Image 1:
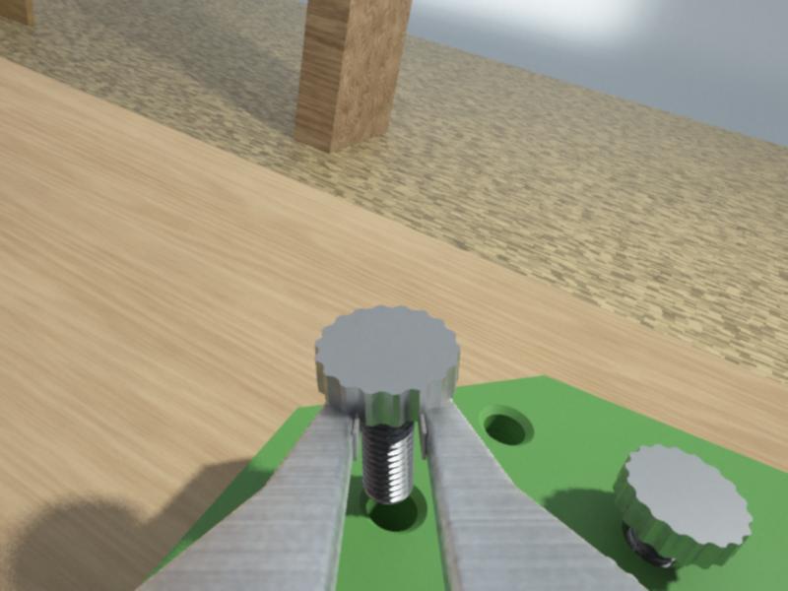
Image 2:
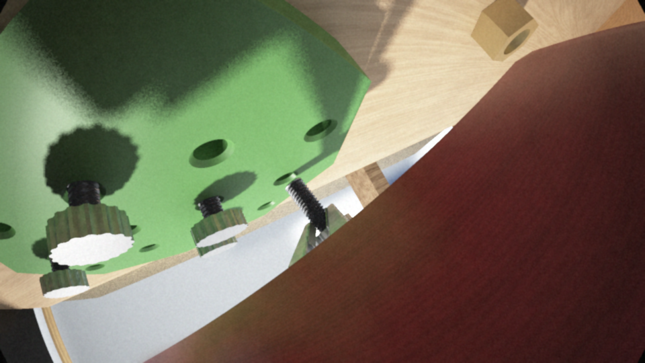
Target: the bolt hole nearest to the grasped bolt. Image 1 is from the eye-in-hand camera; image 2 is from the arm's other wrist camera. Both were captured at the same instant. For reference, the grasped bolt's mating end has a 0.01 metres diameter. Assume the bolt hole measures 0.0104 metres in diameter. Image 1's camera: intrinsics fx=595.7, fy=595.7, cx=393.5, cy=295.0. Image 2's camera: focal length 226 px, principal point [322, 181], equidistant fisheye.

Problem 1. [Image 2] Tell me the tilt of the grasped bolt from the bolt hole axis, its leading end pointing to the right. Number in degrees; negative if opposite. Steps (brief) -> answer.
Leading end at [293, 183]
20 mm back along its center line: [318, 215]
If it were straight, that would be at [311, 220]
The difference has a component of 7.5 px to the right
At about 2.12 px/mm, that's 7.5 / 2.12 = 3.5 mm
Its back end leans asin(3.5 / 20) = 10° that way, so its leading end points to the left
Answer: -10
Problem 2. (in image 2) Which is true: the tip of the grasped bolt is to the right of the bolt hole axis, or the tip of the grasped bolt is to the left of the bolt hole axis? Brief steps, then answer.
Leading end at [293, 183], bolt hole at [285, 178]
Gap along the axis ≈ 3.6 mm
Pushed straight in, it lands at [289, 177]
Its miss has a component of 4.3 px to the right
Scale that way ≈ 2.03 px/mm
Offset = 4.3 / 2.03 = 2.1 mm
Answer: right
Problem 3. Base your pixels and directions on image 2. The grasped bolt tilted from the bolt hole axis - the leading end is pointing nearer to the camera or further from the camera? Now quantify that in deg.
further, 4°
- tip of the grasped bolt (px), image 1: [388, 484]
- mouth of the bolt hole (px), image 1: [393, 503]
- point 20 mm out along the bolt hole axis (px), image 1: [414, 431]
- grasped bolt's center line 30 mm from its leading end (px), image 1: [387, 366]
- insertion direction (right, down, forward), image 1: [-0.19, 0.83, 0.53]
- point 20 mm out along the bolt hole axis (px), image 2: [304, 215]
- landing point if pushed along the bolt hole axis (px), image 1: [384, 496]
